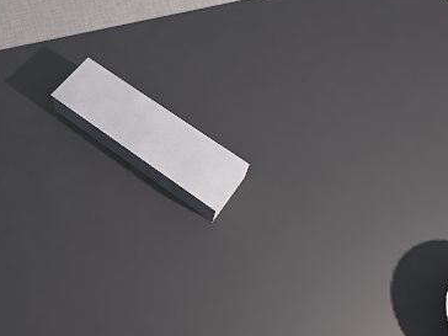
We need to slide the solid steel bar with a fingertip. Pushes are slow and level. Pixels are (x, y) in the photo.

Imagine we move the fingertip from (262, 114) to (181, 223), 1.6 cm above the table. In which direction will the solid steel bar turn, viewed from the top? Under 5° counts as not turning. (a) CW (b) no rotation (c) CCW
a
